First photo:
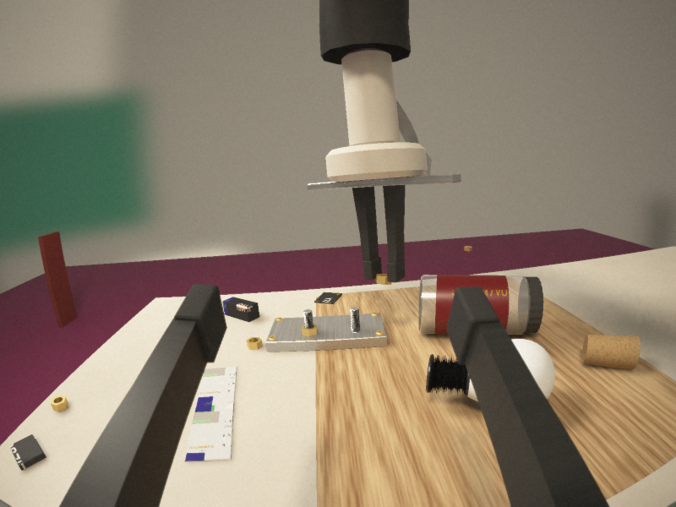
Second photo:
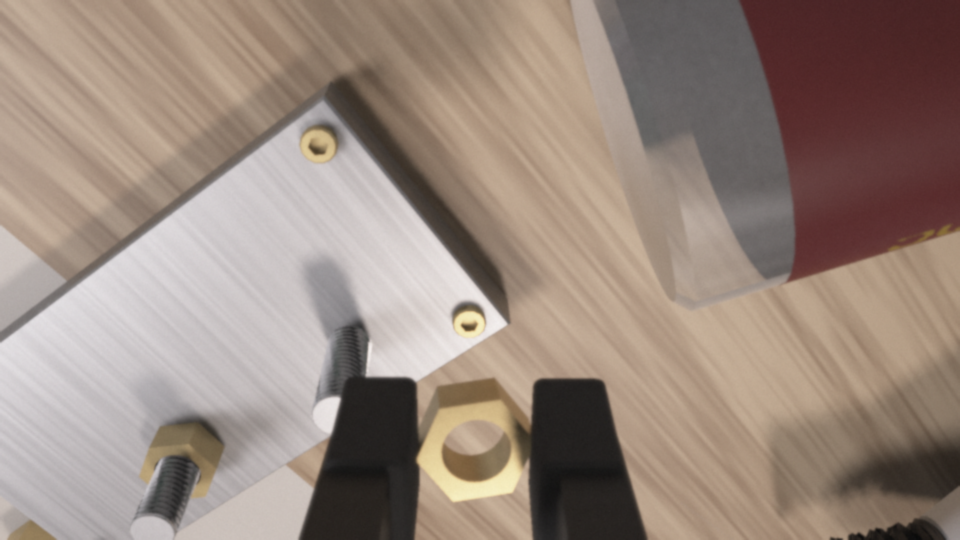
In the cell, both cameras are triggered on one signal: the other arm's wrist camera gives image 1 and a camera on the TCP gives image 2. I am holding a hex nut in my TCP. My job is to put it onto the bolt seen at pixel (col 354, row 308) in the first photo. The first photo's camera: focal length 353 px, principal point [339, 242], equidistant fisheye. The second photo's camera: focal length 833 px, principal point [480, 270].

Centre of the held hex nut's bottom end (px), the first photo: [383, 283]
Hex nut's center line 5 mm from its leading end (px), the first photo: [384, 277]
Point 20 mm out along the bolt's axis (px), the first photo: [353, 286]
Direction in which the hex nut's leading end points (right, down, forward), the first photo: [-0.09, 0.99, 0.10]
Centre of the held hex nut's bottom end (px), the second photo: [471, 425]
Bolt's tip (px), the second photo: [335, 416]
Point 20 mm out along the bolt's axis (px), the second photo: [318, 504]
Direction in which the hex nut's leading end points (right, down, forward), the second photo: [-0.09, -0.29, 0.95]
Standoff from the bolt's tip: 21.7 mm
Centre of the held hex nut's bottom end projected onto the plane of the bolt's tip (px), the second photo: [468, 337]
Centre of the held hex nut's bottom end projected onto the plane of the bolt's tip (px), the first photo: [384, 306]
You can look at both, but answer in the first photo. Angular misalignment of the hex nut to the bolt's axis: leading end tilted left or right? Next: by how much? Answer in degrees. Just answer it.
Left, 7.9°
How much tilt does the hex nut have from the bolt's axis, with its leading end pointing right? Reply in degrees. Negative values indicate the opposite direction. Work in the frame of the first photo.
-7.9
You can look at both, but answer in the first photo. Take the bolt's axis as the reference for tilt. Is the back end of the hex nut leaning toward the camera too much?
No
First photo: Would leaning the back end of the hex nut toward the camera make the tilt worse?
No
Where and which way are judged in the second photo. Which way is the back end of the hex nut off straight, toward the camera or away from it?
Toward the camera, by 10.1°.
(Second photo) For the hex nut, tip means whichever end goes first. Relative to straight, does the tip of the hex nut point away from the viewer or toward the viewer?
away
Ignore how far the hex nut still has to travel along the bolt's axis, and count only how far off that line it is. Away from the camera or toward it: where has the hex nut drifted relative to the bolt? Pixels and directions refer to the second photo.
Toward it
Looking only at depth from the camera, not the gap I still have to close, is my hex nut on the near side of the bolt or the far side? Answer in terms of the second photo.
It's on the near side.
